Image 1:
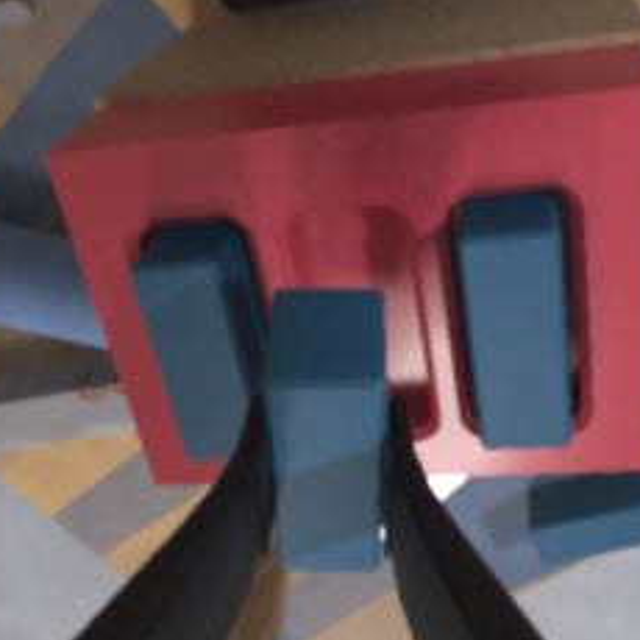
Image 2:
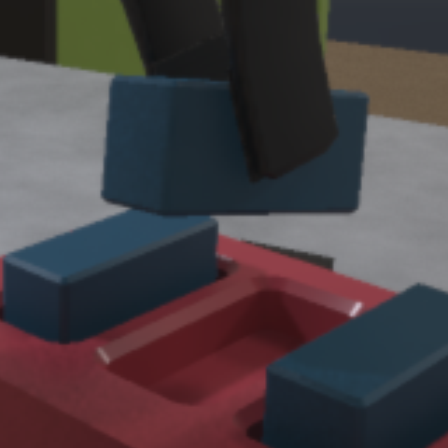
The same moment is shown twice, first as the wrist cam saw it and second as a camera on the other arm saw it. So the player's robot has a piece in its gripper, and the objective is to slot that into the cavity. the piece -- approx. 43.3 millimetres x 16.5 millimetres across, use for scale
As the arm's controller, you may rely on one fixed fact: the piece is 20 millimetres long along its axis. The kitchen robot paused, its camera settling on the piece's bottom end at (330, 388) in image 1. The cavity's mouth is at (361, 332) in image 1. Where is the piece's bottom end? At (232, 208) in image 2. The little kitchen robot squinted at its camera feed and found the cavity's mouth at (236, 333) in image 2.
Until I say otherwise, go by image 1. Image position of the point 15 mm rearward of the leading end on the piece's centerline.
(328, 460)
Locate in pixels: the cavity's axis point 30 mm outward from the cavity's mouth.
(334, 429)
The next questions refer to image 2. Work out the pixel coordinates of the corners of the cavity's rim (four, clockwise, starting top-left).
(95, 357), (268, 276), (368, 311), (196, 404)
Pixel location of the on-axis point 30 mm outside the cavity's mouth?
(245, 168)
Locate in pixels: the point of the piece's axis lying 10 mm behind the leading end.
(238, 147)
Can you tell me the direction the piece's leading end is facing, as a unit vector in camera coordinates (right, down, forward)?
[-0.07, 0.99, 0.07]
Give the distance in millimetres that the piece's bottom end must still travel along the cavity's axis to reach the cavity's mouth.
24.3 mm
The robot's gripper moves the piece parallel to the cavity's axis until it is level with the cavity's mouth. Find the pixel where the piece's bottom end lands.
(226, 342)
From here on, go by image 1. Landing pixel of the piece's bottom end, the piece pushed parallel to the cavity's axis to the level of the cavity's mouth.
(353, 313)
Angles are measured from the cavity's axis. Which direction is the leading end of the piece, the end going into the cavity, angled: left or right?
left
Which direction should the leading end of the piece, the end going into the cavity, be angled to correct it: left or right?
right
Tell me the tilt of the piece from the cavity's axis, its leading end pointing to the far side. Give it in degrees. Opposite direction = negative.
-9
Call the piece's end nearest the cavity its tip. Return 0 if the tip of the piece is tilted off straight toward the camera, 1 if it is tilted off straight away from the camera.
0
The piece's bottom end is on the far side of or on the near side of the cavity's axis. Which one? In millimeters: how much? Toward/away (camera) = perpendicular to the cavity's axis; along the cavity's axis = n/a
Near side, 3.4 mm
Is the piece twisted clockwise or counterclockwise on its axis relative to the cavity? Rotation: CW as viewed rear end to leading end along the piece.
Clockwise
